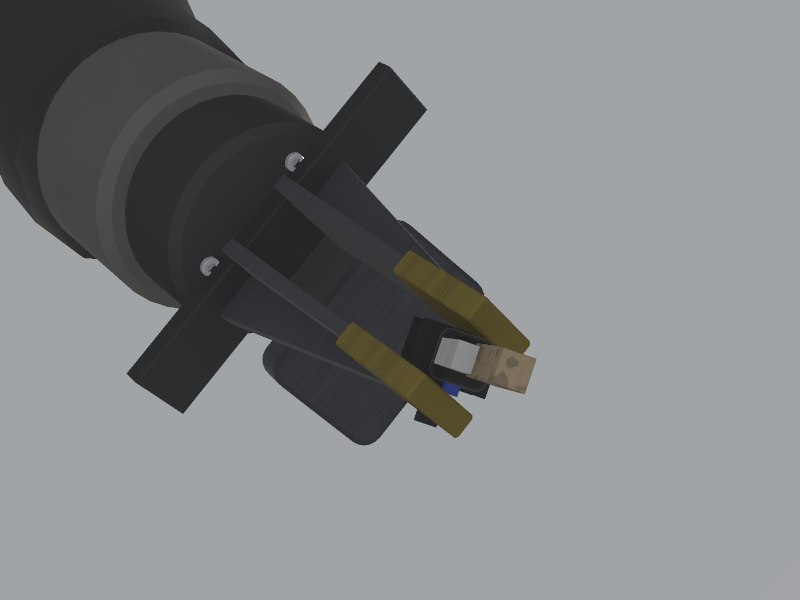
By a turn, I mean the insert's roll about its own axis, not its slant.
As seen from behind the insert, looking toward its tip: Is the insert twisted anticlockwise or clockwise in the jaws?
clockwise
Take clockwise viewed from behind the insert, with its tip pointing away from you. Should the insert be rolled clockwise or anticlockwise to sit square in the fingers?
anticlockwise
